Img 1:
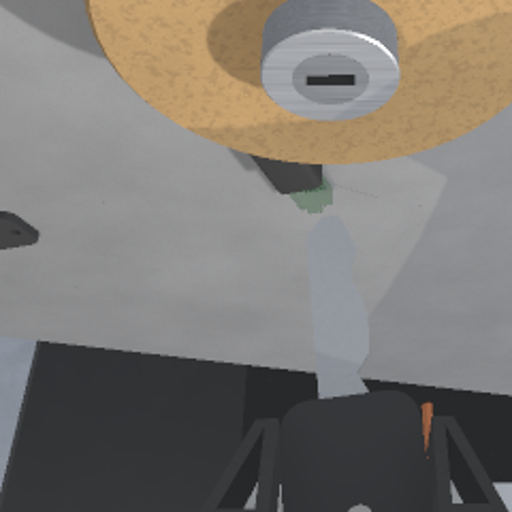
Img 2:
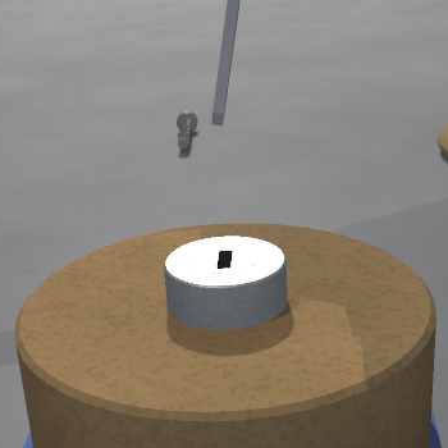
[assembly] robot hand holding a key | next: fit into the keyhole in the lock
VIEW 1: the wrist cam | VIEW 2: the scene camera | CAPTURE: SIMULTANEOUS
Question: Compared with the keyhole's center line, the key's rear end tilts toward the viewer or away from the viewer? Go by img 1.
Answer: Away
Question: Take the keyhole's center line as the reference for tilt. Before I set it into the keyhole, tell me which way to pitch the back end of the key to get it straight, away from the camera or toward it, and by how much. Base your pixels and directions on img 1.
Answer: Toward the camera by 10°
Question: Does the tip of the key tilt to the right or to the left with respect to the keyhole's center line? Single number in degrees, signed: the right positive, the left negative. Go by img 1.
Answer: -5
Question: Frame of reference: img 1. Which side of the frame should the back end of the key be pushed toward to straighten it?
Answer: Left
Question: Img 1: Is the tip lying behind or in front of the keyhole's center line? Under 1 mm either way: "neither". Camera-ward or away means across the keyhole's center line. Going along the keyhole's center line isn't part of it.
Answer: neither
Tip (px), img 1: (330, 218)
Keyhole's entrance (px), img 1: (330, 80)
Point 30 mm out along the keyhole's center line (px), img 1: (330, 220)
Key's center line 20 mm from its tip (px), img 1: (342, 342)
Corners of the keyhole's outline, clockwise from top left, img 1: (305, 75), (355, 74), (355, 84), (306, 85)
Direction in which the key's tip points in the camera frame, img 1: [-0.13, -0.90, 0.41]
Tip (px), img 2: (217, 124)
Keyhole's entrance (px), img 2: (224, 259)
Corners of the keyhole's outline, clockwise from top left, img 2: (219, 251), (232, 250), (230, 268), (216, 268)
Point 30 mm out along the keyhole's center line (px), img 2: (217, 122)
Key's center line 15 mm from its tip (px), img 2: (227, 47)
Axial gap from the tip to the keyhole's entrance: 29.6 mm
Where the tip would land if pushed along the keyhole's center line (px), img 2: (224, 259)
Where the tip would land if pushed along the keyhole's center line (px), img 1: (330, 80)
